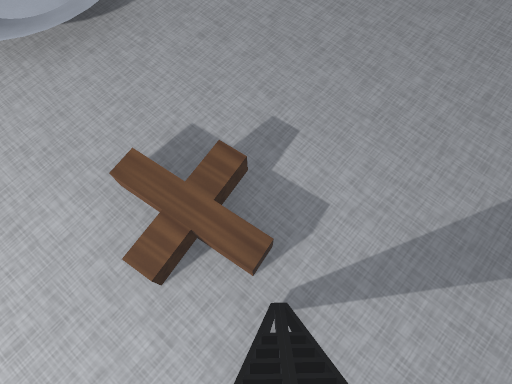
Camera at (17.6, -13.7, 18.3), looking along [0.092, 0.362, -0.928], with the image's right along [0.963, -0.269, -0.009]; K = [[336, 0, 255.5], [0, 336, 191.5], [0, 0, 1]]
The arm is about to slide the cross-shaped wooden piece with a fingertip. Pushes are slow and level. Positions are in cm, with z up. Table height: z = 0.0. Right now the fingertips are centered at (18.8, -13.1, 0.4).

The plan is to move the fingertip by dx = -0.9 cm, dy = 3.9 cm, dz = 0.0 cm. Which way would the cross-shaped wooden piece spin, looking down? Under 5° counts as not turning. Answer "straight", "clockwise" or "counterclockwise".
counterclockwise

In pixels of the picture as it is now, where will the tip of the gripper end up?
(241, 240)

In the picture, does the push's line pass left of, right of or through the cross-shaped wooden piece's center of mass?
Right of it
